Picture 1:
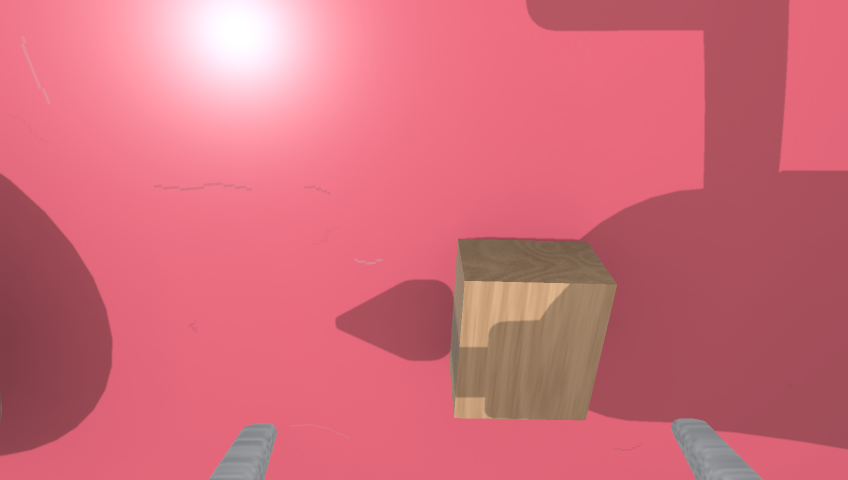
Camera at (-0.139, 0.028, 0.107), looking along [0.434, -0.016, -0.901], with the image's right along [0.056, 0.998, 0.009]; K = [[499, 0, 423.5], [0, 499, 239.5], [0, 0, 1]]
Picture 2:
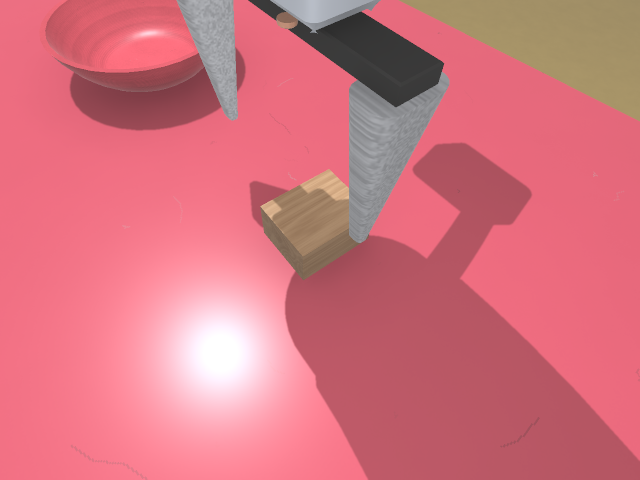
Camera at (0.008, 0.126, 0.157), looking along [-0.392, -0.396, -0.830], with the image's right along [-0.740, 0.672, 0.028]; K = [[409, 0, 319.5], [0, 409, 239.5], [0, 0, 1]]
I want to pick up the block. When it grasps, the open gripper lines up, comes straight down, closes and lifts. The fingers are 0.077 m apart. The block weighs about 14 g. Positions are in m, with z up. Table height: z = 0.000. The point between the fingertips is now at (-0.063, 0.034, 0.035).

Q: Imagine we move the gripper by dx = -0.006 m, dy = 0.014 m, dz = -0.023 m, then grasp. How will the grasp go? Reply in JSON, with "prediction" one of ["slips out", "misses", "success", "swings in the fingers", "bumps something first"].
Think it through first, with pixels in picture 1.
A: Open fingertips: (359, 331) and (693, 327)
Their height above the table: 0.013 m
Way in: clear.
The fingers overlap it by 0.007 m from their tips.
Width at the pads: 0.030 m
Once gripped, the pads press on it head-on.
Weight: about 14 g
Center of mass: (521, 329), 0.002 m horizontally from the middle of where it's gripped
The pads can hold that.
Answer: {"prediction": "success"}
